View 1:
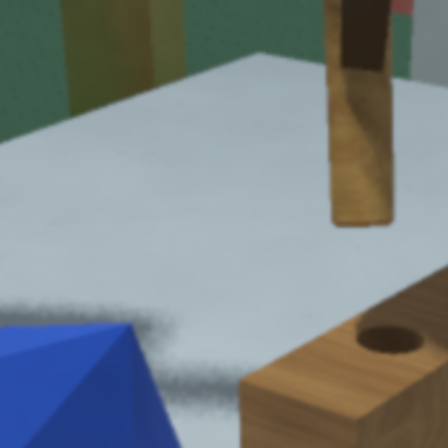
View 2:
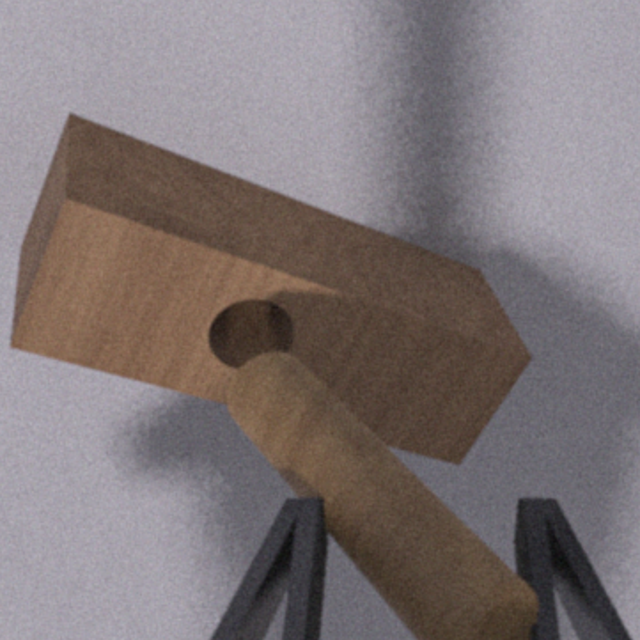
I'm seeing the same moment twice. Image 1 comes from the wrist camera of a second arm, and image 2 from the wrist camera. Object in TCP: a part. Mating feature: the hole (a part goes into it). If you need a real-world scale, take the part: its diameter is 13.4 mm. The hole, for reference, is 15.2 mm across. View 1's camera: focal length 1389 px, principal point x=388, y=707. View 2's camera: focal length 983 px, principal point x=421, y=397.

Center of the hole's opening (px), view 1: x=390, y=340
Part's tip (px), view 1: x=363, y=226
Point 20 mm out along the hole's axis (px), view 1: x=394, y=248
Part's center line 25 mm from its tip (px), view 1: x=359, y=95
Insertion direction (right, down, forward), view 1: [-0.05, 0.79, 0.61]
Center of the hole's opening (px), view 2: x=251, y=335
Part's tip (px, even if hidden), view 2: x=264, y=387
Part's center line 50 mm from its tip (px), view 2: x=442, y=581
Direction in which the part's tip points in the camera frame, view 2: [-0.53, -0.46, 0.71]
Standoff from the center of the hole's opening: 24.2 mm
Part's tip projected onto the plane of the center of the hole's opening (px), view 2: x=245, y=303
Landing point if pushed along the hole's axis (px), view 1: x=359, y=338

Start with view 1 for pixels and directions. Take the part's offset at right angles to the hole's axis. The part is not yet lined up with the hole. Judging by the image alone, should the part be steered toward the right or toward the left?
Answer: Toward the right

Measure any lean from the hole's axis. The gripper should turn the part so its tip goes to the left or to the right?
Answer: So the tip goes to the left.

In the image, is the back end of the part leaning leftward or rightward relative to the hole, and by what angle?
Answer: Leftward, 4°

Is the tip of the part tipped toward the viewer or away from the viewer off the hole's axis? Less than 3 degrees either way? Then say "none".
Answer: Toward

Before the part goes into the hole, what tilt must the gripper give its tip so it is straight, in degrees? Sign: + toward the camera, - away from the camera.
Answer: -18°

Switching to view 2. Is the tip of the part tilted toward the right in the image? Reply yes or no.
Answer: no

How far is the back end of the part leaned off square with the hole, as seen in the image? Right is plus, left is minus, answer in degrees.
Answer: 18°
